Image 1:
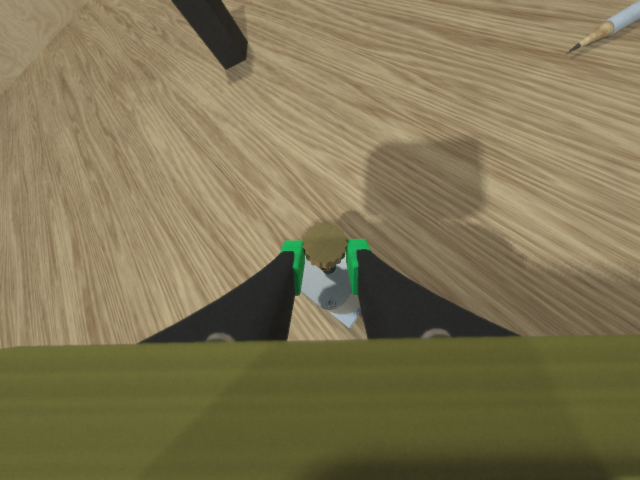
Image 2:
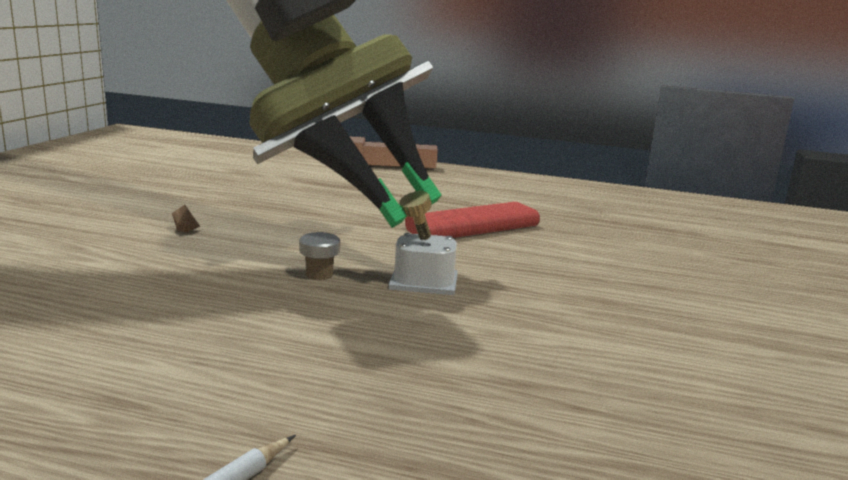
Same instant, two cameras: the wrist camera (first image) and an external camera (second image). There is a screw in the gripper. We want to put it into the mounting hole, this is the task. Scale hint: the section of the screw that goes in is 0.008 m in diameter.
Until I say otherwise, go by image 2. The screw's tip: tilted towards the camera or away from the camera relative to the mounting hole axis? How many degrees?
14° away

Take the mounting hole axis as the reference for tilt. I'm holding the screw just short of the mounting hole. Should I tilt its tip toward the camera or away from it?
Toward the camera.

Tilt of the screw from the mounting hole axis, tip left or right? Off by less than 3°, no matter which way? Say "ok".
Right

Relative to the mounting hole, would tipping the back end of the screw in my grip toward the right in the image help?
Yes
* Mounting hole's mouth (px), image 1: (328, 266)
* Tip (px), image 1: (325, 264)
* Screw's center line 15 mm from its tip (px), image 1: (325, 253)
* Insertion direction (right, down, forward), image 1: [0.39, 0.35, 0.85]
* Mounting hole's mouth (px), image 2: (424, 244)
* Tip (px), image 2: (425, 237)
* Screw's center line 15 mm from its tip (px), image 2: (419, 217)
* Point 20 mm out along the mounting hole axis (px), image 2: (426, 214)
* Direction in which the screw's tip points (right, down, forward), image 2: [0.24, 0.82, 0.52]
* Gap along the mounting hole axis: 4.8 mm
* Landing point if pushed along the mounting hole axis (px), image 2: (424, 244)
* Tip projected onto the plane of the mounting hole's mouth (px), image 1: (328, 266)
